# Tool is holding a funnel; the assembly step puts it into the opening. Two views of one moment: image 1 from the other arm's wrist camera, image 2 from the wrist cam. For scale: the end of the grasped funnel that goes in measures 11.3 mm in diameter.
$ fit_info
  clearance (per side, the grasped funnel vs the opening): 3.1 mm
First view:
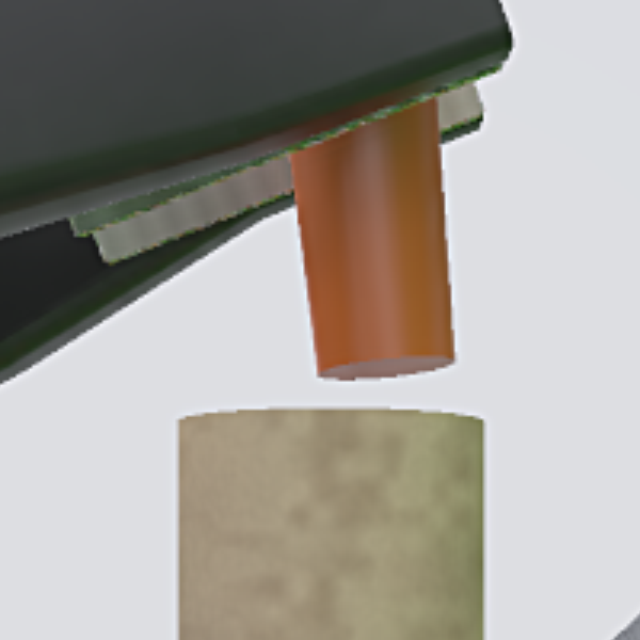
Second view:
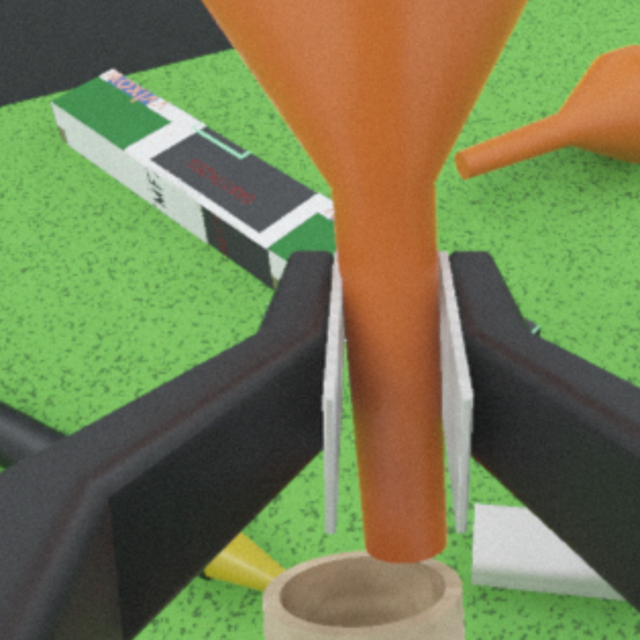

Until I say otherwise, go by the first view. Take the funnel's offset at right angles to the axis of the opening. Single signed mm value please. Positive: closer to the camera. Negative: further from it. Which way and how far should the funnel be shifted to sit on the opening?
-4.8

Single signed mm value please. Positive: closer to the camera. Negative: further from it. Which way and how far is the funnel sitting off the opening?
4.8

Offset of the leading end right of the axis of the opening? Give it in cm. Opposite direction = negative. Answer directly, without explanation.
0.37

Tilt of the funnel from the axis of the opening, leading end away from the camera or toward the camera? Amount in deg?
toward, 1°

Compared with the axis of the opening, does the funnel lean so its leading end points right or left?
right
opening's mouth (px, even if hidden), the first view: [331, 422]
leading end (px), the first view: [386, 368]
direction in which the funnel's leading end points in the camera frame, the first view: [0.10, 0.99, -0.04]
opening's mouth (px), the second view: [362, 588]
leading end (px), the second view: [406, 542]
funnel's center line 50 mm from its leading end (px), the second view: [376, 83]
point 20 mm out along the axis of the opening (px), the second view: [353, 394]
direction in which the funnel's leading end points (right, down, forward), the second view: [0.06, 1.00, 0.03]
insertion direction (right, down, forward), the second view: [0.05, 1.00, -0.07]
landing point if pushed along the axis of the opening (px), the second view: [407, 572]
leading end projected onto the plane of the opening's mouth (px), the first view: [386, 416]
